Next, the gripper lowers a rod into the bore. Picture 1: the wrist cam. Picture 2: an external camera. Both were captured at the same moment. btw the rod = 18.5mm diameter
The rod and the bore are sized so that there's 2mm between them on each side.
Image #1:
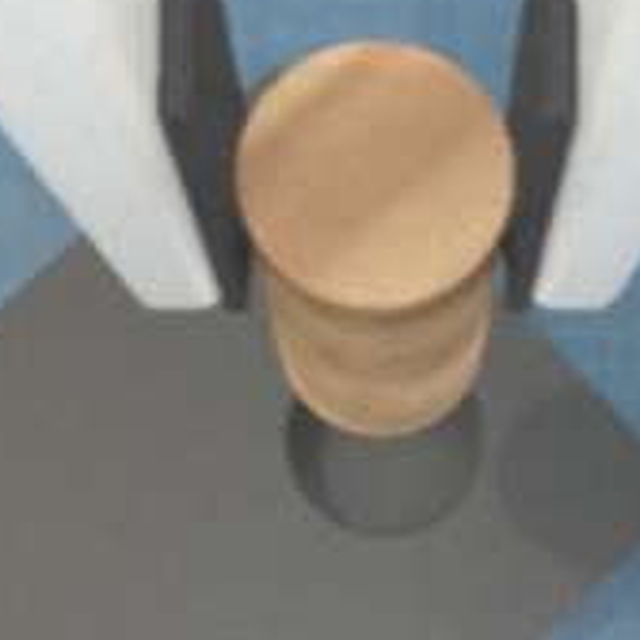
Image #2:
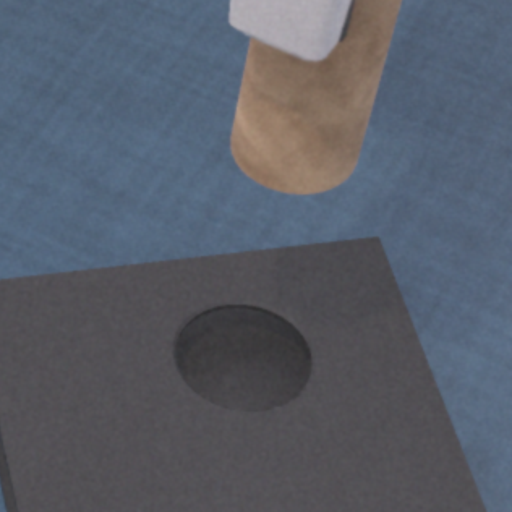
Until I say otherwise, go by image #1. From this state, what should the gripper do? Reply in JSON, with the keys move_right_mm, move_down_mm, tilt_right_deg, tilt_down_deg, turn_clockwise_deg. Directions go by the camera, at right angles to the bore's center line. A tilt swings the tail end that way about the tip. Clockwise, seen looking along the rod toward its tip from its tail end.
{"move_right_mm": -0.1, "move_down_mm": -0.3, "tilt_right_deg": 0, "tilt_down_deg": 0, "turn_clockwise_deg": 0}
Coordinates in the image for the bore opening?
(384,436)
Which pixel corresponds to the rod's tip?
(381,335)
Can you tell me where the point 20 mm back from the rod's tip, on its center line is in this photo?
(379,274)
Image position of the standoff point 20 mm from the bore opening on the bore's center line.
(382,401)
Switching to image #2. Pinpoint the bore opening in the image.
(244,354)
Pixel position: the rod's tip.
(294,147)
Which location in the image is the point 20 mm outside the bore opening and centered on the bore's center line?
(262,277)
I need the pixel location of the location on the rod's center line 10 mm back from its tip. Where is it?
(305,98)
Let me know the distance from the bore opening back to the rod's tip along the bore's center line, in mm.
49.6 mm
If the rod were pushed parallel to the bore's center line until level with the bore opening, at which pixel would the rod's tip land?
(245,354)
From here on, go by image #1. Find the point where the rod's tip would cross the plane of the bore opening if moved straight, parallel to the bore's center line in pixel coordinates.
(385,439)
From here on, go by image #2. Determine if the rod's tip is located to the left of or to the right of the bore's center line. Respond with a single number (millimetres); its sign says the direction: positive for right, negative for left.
0.3
